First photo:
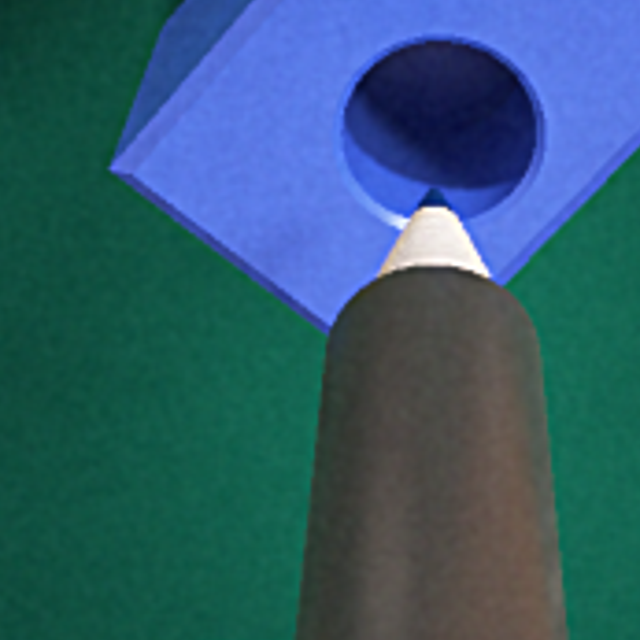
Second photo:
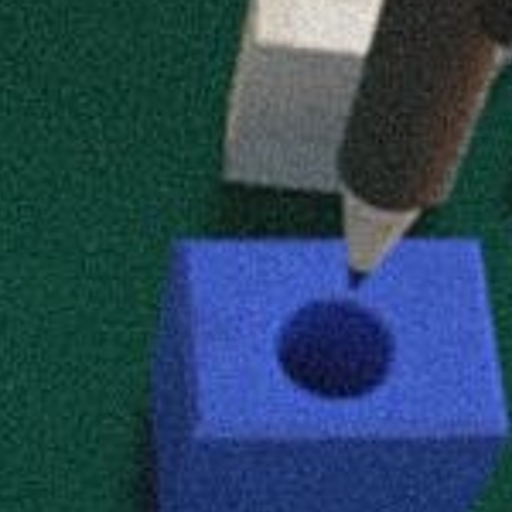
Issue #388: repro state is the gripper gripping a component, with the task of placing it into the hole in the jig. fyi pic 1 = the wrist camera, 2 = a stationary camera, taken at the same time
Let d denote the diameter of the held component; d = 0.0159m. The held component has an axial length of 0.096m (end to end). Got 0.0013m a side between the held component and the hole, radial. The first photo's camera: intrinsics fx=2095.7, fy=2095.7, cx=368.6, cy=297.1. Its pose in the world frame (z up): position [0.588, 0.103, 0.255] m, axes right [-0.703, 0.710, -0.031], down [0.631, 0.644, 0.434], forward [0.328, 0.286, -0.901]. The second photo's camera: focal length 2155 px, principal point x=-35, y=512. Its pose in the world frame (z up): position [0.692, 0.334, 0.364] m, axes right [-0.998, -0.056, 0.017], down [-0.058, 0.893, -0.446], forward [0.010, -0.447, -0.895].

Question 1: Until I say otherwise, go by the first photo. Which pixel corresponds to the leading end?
x=433, y=196
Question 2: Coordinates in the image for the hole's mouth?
x=438, y=137
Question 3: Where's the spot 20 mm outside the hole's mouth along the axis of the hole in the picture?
x=438, y=222
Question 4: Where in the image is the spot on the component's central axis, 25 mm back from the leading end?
x=432, y=324
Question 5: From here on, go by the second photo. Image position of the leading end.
x=353, y=286
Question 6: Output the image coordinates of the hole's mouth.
x=333, y=346
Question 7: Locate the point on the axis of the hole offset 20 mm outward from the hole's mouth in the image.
x=355, y=278
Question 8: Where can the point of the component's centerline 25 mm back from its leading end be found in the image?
x=384, y=191
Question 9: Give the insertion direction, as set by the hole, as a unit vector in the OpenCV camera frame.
[-0.02, 0.45, 0.89]
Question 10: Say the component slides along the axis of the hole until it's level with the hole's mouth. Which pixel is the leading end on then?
x=335, y=341
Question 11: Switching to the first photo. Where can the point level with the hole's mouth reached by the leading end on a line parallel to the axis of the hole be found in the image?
x=434, y=128
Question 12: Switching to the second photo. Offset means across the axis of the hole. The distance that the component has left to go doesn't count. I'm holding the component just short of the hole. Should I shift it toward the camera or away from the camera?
I should shift it toward the camera.
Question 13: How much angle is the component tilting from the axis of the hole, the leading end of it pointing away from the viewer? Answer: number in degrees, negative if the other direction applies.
0
